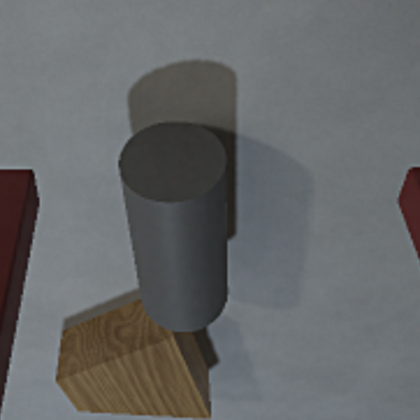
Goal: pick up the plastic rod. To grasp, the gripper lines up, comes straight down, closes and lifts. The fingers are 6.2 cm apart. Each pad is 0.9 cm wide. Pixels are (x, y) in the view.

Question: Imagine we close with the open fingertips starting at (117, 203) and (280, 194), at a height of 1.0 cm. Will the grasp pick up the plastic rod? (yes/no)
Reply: yes
